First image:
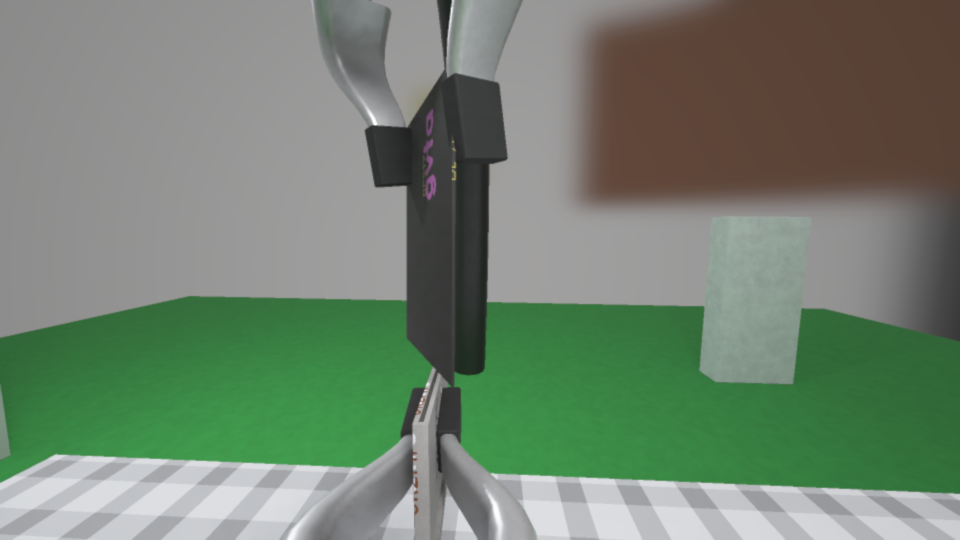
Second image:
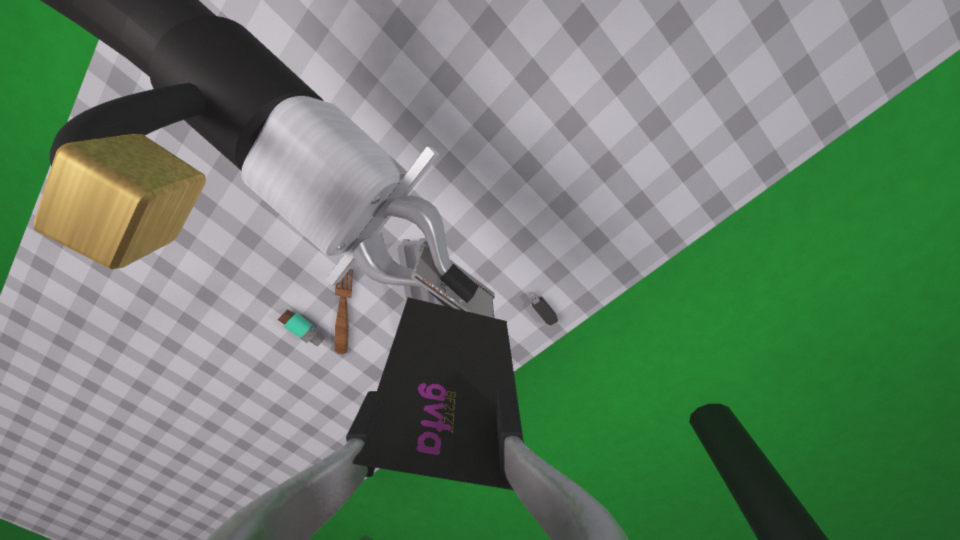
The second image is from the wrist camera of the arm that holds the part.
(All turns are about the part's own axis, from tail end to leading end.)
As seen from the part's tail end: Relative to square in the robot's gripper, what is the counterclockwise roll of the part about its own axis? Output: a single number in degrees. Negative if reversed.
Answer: -18
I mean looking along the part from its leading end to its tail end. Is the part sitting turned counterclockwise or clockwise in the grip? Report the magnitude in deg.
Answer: 18° counterclockwise
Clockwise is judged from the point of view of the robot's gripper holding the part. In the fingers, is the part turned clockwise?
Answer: Yes
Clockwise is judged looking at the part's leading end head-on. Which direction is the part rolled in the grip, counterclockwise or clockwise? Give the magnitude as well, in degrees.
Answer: 18° counterclockwise
